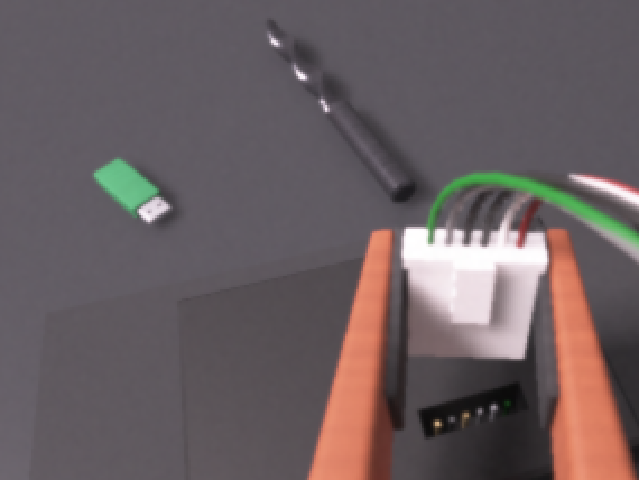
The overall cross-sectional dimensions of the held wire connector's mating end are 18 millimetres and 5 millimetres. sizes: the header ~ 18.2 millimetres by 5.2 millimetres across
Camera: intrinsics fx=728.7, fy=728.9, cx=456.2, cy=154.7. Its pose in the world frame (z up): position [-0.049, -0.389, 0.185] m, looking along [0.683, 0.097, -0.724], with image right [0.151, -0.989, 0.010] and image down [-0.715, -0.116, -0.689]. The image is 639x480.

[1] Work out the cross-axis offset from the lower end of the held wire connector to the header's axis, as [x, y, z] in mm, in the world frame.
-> [-4.1, -2.2, 0.0]
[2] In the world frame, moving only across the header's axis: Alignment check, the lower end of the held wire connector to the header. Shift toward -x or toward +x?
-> -x
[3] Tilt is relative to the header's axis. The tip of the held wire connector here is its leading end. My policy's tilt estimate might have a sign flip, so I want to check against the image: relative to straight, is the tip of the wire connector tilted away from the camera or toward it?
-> The tip is tilted toward the camera.
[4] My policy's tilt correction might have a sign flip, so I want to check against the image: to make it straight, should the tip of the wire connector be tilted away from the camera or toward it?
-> The tip should be tilted away from the camera.
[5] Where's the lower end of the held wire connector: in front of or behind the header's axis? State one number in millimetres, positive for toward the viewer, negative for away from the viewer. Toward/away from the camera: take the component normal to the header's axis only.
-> -4.3
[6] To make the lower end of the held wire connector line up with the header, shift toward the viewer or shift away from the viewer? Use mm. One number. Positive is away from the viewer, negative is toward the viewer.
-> -4.3
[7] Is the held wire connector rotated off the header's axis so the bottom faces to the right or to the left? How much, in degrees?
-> 1.8° left
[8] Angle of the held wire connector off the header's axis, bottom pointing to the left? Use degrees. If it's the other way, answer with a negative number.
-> 1.8
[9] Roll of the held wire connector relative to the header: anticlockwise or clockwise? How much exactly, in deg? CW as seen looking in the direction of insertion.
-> 17.0° clockwise
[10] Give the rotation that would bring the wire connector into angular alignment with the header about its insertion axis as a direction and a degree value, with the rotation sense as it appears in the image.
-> anticlockwise 17.0 deg
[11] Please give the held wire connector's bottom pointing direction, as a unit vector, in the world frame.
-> [-0.12, 0.02, -0.99]
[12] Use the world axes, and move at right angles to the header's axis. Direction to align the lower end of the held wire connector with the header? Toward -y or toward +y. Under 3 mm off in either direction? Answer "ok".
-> ok
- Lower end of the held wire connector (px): [465, 344]
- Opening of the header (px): [473, 409]
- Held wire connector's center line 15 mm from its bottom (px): [471, 282]
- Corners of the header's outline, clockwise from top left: [417, 410], [518, 381], [529, 409], [425, 439]
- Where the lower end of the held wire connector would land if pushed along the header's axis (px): [464, 384]
